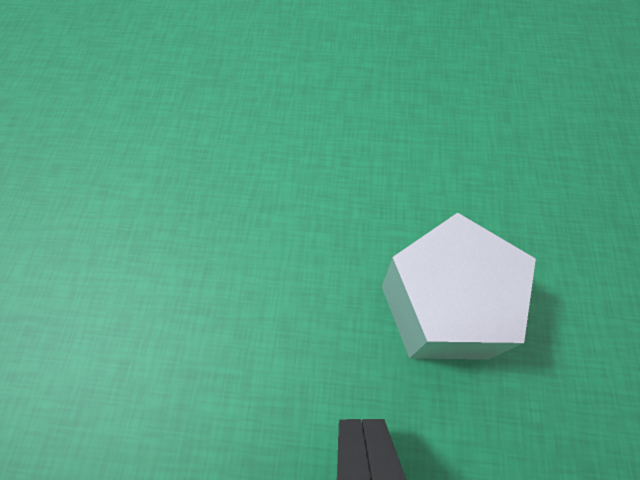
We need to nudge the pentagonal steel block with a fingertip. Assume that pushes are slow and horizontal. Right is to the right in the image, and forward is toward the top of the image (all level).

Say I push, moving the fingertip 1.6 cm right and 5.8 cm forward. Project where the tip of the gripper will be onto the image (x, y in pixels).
(400, 249)

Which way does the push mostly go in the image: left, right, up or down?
up

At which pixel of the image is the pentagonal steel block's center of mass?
(453, 294)

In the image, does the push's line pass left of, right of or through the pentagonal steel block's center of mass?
Left of it

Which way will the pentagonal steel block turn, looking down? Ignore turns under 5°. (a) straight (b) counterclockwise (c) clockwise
c
